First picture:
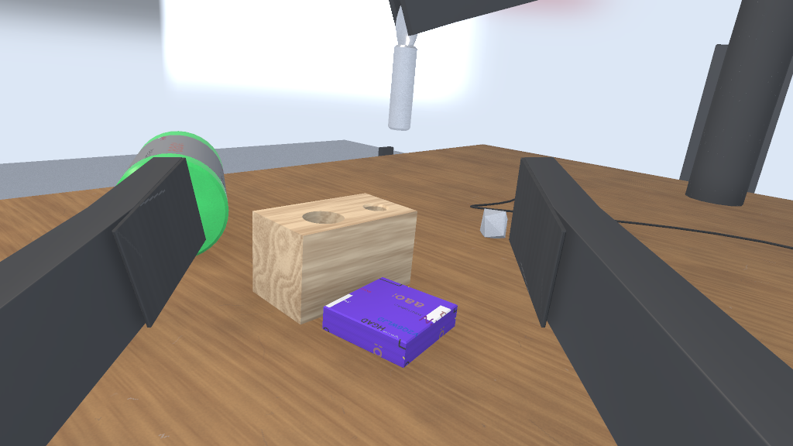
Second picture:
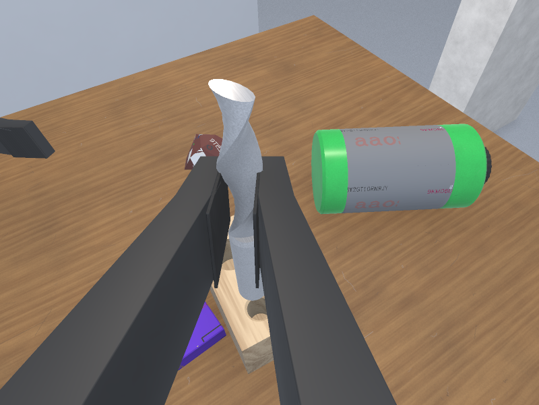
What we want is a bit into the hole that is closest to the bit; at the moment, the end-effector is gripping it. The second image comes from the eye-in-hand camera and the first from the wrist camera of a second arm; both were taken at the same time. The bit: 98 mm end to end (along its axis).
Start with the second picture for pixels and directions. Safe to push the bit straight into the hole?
Not yet. Move the bit 1.5 mm right and 9.6 mm away from the camera. Then guide it straight in.
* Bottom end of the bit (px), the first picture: [398, 129]
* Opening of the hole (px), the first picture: [376, 207]
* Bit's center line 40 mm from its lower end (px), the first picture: [405, 53]
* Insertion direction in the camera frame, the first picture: [-0.09, 0.95, 0.30]
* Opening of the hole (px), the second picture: [258, 307]
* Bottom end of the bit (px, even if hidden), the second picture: [253, 288]
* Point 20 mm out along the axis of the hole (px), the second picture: [256, 291]
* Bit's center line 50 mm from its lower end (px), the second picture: [245, 219]
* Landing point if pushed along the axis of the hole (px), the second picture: [258, 325]
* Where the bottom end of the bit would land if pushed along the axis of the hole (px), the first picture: [392, 207]
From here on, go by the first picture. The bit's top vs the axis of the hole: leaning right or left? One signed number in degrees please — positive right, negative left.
0
